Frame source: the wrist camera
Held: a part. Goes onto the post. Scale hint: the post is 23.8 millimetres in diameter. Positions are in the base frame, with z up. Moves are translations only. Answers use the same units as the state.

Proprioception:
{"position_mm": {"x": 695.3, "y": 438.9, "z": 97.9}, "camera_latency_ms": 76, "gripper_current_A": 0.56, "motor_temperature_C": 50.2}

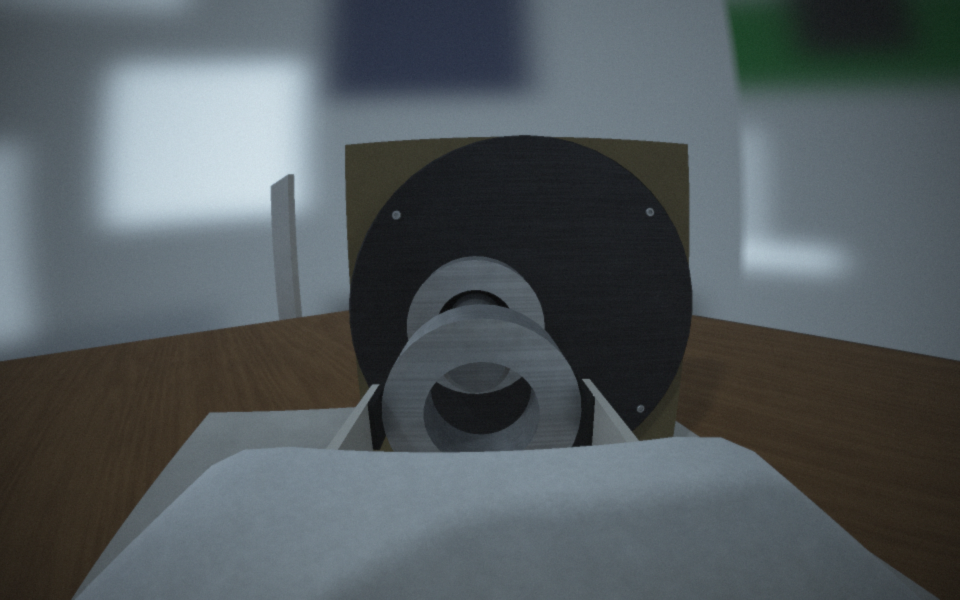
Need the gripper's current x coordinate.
695.3
